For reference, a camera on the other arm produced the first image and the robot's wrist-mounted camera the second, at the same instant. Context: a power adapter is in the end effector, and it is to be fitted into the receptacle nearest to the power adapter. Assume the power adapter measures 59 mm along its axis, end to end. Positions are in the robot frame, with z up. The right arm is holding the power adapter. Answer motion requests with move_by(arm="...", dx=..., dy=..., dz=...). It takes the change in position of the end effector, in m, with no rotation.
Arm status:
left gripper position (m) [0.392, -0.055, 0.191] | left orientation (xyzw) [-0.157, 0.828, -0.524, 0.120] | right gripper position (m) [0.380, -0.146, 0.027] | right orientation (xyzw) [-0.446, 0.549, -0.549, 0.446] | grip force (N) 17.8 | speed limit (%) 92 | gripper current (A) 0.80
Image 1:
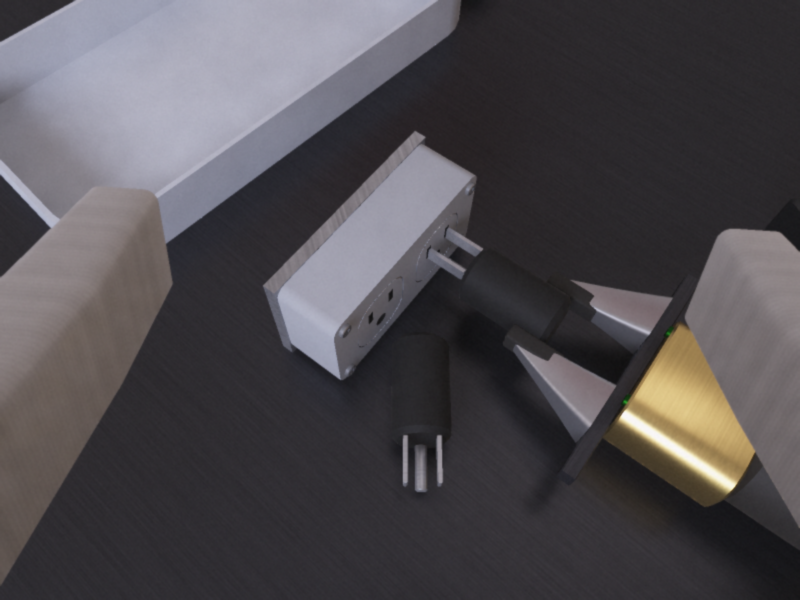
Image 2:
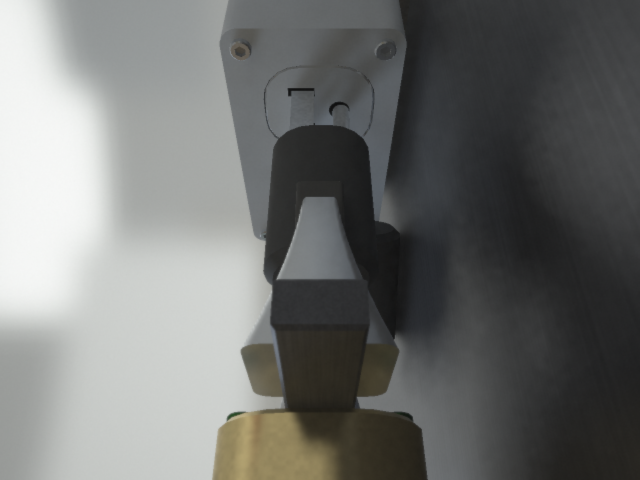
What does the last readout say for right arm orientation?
[-0.446, 0.549, -0.549, 0.446]
